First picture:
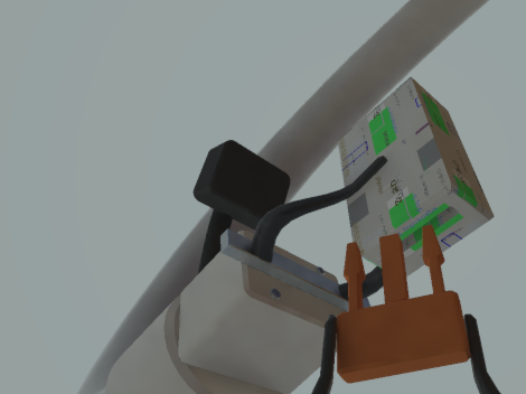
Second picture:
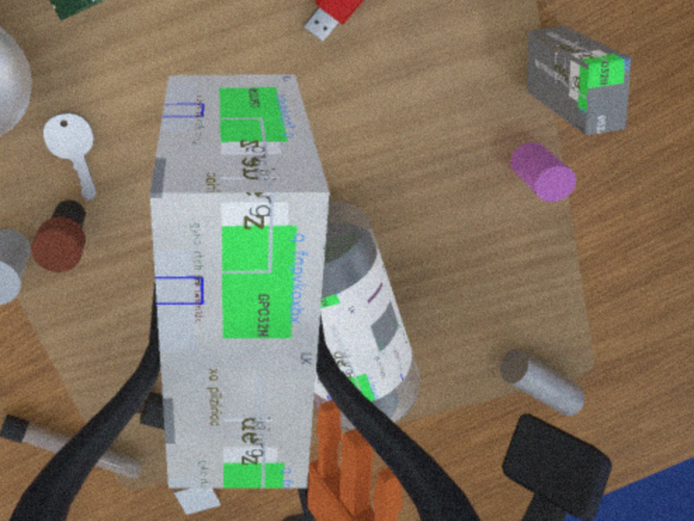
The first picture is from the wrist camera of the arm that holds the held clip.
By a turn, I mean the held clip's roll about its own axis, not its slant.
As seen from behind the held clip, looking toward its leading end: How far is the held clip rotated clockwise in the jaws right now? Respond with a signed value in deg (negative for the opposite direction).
-14
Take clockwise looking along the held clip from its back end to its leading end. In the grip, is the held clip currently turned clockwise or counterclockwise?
Counterclockwise
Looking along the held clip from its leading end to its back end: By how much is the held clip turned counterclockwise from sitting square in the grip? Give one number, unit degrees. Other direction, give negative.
-14
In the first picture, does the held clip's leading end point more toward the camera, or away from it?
Away
